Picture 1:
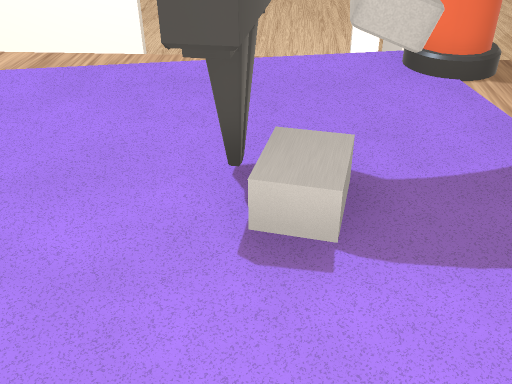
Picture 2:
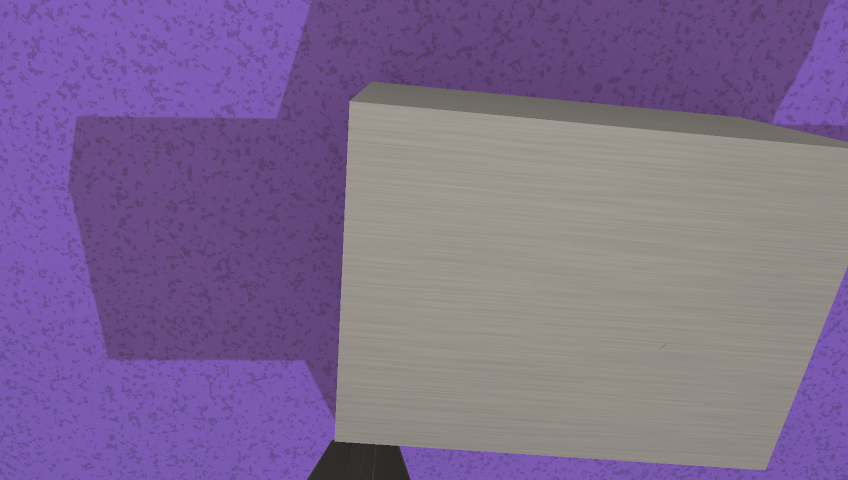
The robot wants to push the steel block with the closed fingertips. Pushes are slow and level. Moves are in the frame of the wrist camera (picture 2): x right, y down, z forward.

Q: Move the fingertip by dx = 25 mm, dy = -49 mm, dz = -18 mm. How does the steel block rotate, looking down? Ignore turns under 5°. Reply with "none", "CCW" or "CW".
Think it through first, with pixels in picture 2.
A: The push goes from (365, 450) to (496, 205).
In picture 2, it goes mostly up.
The center of mass is at (556, 263). Projected to the push's height, it's at (542, 241).
The push's line passes left of the center of mass.
Pushing up, left of the center of mass, turns it clockwise.
Answer: CW

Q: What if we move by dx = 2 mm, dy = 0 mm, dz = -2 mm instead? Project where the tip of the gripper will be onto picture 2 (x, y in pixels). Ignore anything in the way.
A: (372, 454)
